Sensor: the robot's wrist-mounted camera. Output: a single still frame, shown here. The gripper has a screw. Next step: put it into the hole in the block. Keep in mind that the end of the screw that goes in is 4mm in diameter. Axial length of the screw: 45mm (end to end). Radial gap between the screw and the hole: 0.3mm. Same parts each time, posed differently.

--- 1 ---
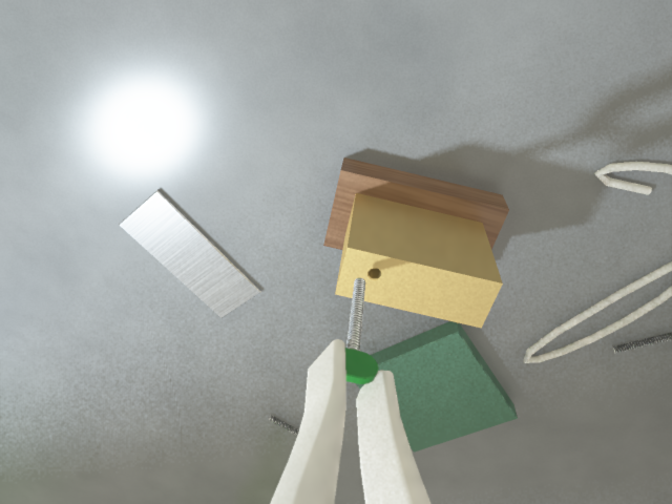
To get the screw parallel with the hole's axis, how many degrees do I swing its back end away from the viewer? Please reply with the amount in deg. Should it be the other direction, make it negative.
0
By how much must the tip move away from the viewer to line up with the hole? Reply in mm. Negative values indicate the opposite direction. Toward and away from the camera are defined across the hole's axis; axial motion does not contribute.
1.3
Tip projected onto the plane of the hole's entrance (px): (361, 270)

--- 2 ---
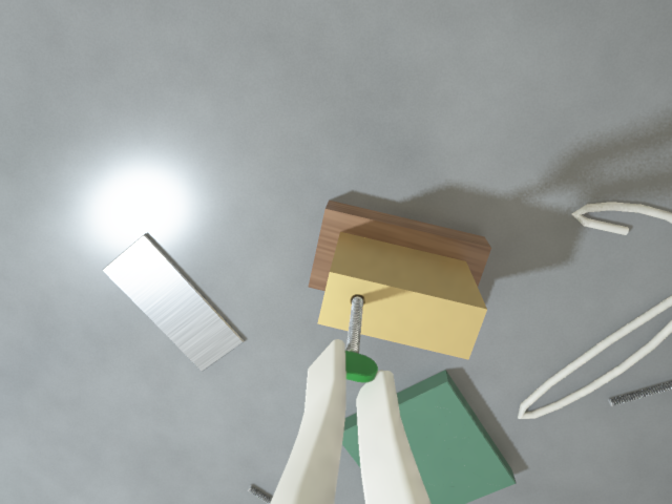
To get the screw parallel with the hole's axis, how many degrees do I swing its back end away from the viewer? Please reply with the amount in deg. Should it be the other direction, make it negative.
0
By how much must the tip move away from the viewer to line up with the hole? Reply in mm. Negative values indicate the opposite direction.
-0.1
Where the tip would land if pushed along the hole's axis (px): (357, 301)

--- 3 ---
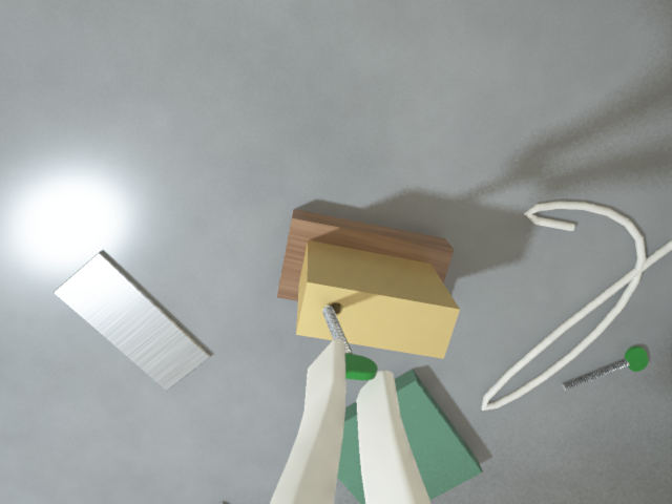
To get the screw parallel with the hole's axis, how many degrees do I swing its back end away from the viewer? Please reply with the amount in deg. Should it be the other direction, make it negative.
3
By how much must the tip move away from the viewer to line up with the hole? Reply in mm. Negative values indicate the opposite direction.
0.4
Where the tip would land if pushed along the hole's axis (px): (327, 308)

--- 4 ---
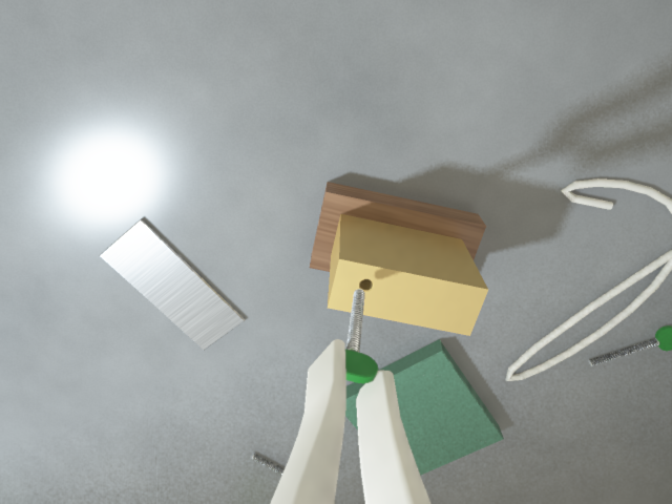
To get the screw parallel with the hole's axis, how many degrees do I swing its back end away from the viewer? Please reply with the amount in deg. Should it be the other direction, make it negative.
1
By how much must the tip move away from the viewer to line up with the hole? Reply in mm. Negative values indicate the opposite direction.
2.0
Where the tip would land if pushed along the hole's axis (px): (358, 281)

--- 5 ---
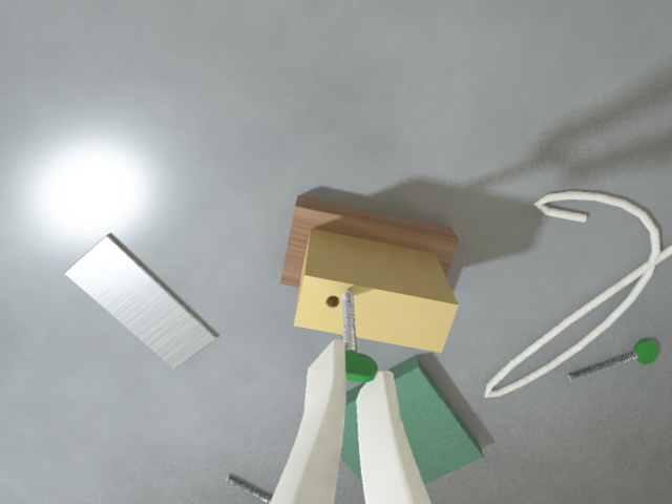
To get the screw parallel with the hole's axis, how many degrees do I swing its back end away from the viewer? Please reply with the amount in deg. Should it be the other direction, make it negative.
0
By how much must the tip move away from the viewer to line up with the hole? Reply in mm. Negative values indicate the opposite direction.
3.7
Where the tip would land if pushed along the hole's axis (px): (347, 292)

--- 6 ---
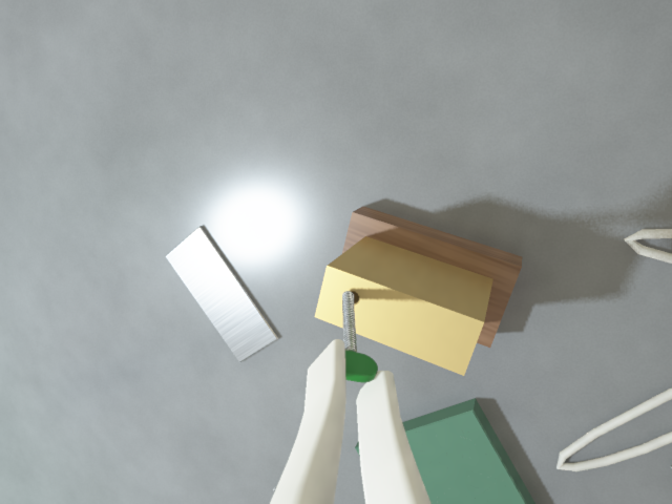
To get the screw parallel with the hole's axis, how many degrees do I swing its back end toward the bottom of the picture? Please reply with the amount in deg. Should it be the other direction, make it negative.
-8
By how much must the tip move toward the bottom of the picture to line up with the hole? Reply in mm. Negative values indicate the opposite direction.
1.2
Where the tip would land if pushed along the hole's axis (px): (348, 294)

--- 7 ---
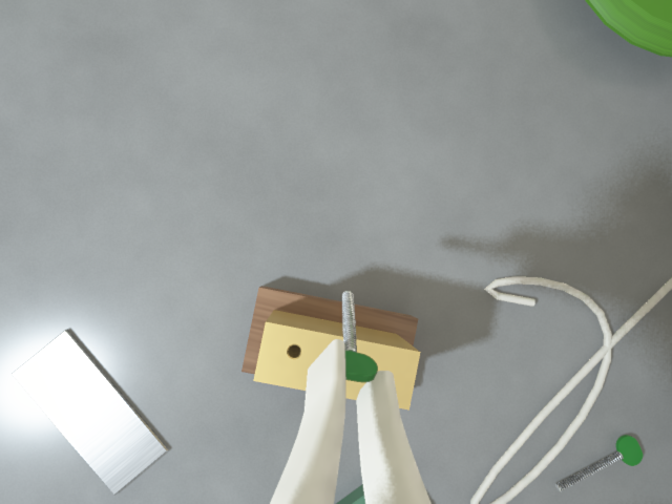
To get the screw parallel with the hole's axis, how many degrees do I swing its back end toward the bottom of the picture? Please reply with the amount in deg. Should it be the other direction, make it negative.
-25
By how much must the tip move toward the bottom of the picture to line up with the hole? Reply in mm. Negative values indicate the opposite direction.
19.7
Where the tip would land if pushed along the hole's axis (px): (347, 294)

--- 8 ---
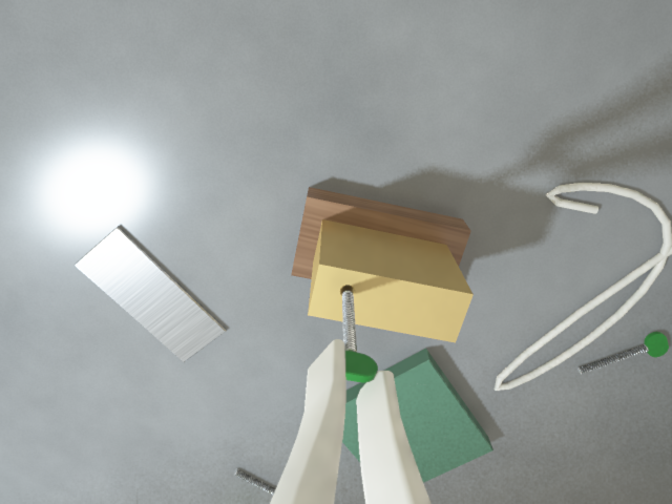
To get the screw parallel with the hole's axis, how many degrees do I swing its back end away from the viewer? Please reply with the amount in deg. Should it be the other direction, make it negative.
0
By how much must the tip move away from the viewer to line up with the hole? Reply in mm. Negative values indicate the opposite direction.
0.0
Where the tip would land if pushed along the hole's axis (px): (347, 291)
